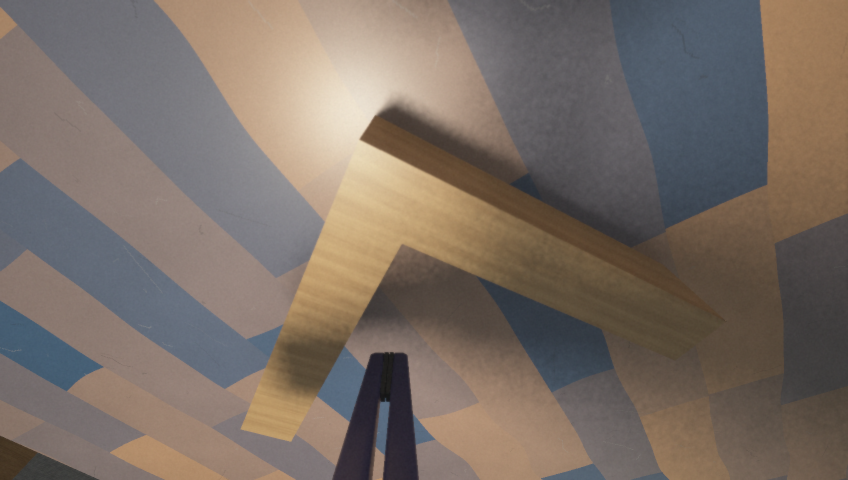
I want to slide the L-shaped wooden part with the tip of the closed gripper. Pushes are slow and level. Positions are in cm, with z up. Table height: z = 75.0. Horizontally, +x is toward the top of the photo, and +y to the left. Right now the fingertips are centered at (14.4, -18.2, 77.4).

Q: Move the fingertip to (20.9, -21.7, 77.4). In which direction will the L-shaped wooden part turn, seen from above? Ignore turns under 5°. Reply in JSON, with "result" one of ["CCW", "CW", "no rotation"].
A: {"result": "no rotation"}
